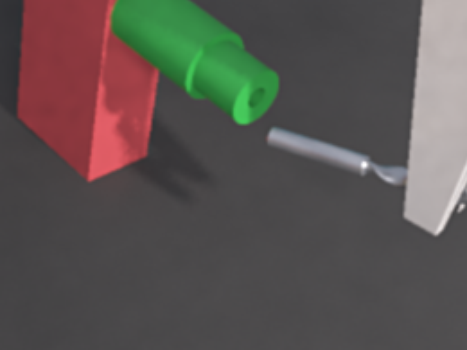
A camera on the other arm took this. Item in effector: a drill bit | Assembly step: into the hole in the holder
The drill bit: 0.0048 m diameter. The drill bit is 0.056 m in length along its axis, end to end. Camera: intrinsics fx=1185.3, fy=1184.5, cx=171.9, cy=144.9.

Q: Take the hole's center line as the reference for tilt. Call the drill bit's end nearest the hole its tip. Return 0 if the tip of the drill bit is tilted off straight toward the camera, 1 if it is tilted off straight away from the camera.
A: 0

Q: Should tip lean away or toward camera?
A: away

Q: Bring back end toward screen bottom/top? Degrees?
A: Toward screen bottom, 19°

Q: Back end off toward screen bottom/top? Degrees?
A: Toward screen top, 19°

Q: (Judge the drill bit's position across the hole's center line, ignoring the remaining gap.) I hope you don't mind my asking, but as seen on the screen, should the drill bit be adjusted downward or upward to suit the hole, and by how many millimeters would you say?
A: Upward, 5.3 mm

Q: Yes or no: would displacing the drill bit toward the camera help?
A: Yes

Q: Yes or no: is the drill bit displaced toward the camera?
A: No
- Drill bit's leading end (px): (270, 135)
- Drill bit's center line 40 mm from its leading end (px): (427, 185)
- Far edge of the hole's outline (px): (261, 101)
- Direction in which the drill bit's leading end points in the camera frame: [-0.86, -0.29, 0.42]
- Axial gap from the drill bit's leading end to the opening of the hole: 6.7 mm
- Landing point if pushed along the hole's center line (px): (251, 121)
